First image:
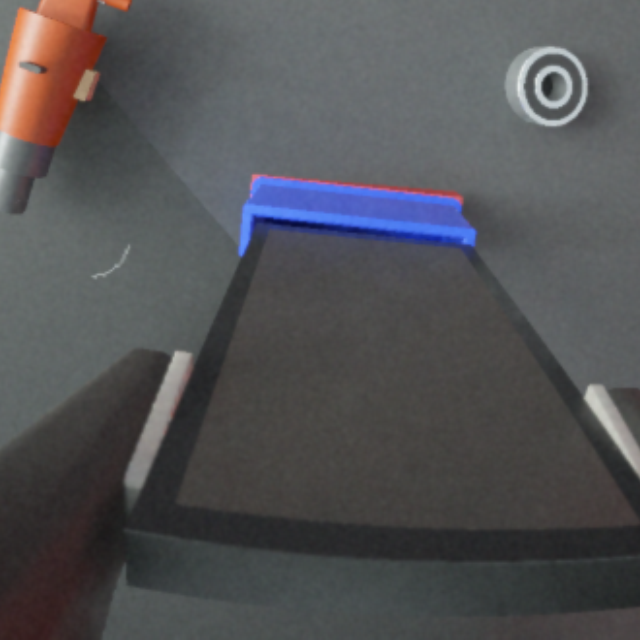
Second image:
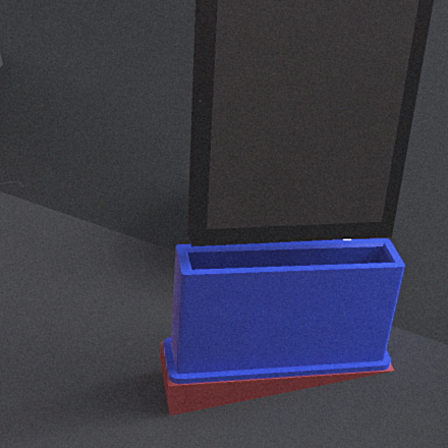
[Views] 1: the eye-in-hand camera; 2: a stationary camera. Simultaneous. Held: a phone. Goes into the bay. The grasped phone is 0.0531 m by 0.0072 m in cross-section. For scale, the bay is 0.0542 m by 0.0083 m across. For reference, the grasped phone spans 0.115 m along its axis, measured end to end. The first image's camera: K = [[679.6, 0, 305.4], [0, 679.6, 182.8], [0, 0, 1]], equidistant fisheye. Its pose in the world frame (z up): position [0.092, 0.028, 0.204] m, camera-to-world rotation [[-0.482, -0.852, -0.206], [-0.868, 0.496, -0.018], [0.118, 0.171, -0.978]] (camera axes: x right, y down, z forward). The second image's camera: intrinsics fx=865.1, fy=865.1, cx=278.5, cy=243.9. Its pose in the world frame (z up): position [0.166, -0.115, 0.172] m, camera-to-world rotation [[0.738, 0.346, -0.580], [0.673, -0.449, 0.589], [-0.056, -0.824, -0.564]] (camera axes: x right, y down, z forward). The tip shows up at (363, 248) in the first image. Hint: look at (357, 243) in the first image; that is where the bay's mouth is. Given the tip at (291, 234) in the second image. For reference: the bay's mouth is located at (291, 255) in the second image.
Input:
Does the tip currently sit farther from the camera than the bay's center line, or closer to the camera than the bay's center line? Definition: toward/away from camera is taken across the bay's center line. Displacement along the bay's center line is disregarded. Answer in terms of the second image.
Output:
closer
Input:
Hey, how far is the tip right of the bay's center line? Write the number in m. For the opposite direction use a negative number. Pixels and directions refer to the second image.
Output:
-0.0008
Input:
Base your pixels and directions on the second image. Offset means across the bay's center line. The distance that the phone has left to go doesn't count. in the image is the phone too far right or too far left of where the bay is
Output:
too far left
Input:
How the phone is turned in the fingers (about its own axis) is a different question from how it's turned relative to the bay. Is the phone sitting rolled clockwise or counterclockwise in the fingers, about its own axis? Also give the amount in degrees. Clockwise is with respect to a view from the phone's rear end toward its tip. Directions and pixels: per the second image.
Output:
0 degrees
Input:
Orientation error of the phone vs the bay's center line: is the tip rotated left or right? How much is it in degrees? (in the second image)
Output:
right, 1 degree
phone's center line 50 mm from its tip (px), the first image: (377, 325)
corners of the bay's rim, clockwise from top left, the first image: (253, 216), (463, 239), (458, 270), (251, 247)
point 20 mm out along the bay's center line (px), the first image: (359, 265)
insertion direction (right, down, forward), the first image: [0.05, -0.15, 0.99]
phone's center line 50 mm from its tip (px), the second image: (311, 48)
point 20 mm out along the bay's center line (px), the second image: (300, 189)
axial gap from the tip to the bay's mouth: 0.0071 m
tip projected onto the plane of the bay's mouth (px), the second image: (288, 257)
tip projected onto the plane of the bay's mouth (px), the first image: (362, 241)
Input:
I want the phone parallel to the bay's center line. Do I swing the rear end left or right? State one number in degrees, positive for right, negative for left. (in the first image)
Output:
-1
